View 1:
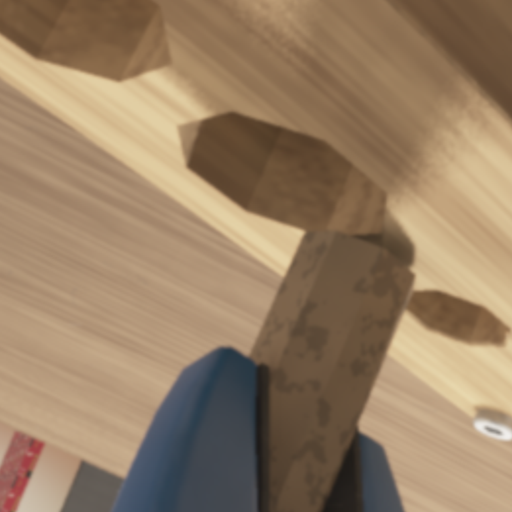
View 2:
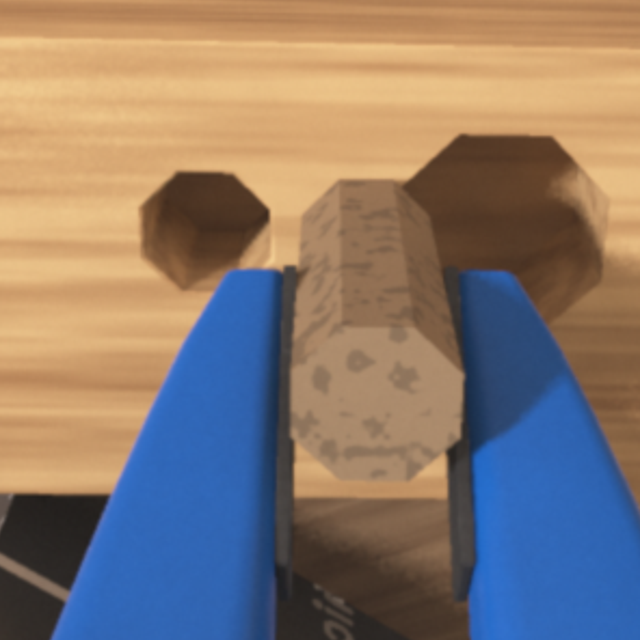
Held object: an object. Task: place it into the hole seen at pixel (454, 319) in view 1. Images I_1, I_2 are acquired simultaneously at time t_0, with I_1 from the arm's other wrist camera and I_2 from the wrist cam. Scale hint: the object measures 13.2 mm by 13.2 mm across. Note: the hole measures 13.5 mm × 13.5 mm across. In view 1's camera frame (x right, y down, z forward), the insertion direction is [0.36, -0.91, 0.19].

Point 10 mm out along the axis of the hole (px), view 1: [427, 393]
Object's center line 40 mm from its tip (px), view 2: [376, 404]
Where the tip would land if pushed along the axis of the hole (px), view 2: [364, 233]
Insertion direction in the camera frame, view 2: [-0.01, -0.44, 0.90]
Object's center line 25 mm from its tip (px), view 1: [272, 465]
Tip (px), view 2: [365, 239]

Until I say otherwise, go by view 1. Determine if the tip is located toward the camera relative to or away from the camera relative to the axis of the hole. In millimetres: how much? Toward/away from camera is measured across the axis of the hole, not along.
Toward, 10.9 mm

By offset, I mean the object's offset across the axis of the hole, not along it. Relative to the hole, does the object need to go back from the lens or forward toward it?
Back from the lens, 10.9 mm.

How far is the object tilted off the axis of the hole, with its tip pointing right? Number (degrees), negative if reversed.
2
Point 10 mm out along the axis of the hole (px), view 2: [198, 270]
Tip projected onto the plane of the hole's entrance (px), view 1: [364, 247]
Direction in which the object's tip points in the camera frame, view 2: [-0.01, -0.40, 0.92]
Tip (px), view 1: [359, 262]
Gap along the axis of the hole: 1.9 mm
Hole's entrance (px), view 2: [206, 234]

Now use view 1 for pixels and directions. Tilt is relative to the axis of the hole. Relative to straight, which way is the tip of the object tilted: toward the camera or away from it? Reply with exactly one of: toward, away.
toward

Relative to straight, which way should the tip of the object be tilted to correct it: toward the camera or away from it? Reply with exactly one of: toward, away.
away

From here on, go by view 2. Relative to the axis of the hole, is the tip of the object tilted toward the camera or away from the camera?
Away

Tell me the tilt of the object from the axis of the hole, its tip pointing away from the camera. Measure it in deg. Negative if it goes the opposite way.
2

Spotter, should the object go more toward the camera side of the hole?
No

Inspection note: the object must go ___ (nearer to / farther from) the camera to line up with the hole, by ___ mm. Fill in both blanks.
Farther from, 1.9 mm
